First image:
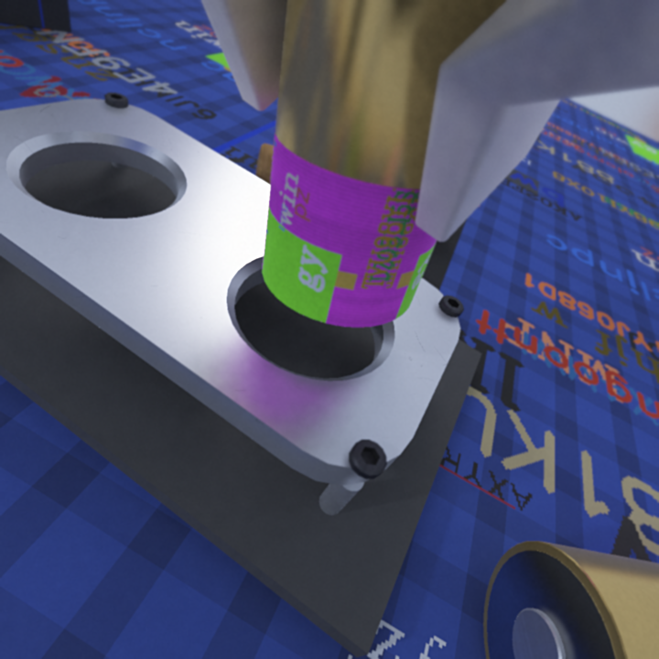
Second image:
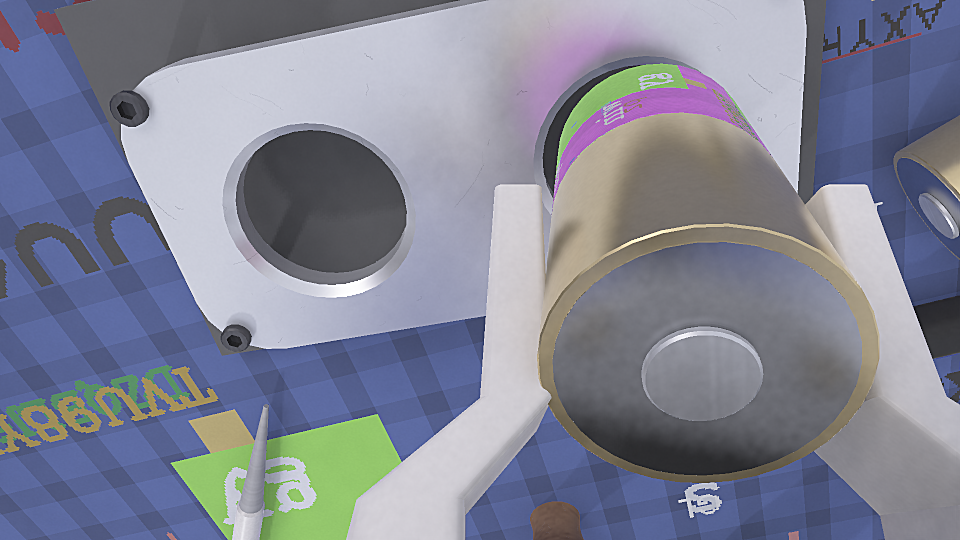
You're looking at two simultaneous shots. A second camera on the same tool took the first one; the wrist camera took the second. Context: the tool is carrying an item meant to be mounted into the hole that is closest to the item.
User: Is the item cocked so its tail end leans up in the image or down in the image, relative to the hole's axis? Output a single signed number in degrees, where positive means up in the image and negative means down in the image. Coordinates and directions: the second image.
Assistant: -1
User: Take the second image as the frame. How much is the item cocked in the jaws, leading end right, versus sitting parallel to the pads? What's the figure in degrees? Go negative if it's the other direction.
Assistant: 9
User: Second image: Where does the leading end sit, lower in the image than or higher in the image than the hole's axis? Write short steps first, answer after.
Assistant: Leading end at x=649, y=156, hole at x=633, y=159
Gap along the axis ≈ 8.4 mm
Pushed straight in, it lands at x=639, y=140
Its miss has a component of 18.6 px up in the image
Scale that way ≈ 4.99 px/mm
Offset = 18.6 / 4.99 = 3.7 mm
So: higher
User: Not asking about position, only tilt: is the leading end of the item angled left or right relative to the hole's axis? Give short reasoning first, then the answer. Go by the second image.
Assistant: Leading end at x=649, y=156
50 mm back along its center line: x=685, y=310
If it were straight, that would be at x=753, y=310
The difference has a component of 64.8 px left
At about 8.69 px/mm, that's 64.8 / 8.69 = 7.5 mm
Its tail end leans asin(7.5 / 50) = 9° that way, so its leading end points right
So: right
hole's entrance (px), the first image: x=314, y=308
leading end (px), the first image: x=338, y=277
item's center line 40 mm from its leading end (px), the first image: x=390, y=64
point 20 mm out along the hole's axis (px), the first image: x=343, y=236
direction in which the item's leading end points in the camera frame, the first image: [-0.19, 0.73, 0.65]
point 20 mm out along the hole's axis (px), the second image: x=659, y=201
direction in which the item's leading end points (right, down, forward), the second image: [0.15, -0.50, 0.85]
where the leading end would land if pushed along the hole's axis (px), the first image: x=327, y=304
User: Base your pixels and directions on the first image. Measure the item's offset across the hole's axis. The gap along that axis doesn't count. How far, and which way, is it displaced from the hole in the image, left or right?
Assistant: 2.2 mm right
